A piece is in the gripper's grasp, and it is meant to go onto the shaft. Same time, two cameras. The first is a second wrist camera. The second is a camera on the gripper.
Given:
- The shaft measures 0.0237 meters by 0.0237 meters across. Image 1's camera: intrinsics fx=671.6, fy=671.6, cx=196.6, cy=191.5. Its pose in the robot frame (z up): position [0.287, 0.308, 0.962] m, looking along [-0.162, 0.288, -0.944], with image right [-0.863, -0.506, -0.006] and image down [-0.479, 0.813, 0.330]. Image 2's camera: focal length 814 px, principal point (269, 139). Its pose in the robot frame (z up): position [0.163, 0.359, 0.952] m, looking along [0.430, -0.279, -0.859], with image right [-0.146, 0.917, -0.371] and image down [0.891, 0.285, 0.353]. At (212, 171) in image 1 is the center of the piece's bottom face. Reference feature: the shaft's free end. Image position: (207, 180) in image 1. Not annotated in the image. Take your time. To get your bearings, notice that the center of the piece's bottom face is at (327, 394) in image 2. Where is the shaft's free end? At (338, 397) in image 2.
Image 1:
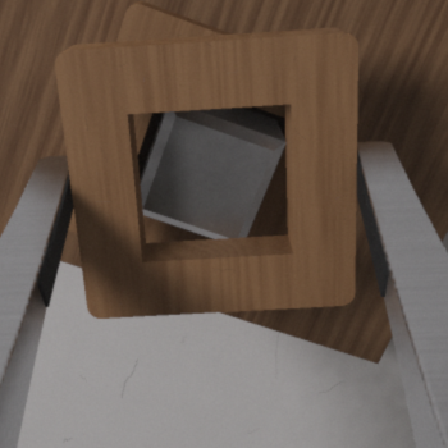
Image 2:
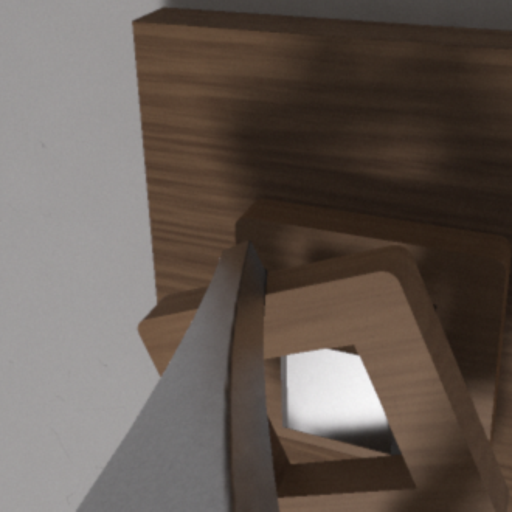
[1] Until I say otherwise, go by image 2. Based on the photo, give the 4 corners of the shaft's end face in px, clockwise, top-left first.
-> (286, 340), (394, 364), (390, 454), (288, 428)
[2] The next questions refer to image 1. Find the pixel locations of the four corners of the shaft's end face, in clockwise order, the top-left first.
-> (176, 116), (273, 150), (236, 240), (142, 208)
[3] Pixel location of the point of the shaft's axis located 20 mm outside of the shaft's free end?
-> (208, 218)
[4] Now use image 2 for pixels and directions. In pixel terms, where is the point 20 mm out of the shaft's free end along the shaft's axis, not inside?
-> (301, 476)
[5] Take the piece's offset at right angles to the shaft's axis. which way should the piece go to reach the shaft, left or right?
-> right
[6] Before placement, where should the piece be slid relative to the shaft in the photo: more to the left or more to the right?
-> It should be slid more to the right.
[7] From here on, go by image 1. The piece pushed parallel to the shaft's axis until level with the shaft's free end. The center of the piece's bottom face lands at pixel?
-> (212, 171)
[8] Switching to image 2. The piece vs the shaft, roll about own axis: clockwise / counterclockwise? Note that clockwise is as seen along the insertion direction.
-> Counterclockwise
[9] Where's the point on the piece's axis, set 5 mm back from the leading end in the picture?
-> (318, 411)
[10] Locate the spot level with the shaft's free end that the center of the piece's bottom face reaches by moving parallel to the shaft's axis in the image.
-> (327, 393)
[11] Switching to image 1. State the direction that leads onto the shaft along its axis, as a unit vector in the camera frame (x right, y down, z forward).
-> [0.01, -0.33, 0.94]
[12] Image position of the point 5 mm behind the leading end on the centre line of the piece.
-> (213, 179)
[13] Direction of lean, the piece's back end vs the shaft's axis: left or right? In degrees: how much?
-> 0°
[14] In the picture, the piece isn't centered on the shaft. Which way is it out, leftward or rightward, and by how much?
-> Rightward, 1.1 mm
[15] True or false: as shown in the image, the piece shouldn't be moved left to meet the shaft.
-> False
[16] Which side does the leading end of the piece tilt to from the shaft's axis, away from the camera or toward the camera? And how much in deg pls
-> 0°
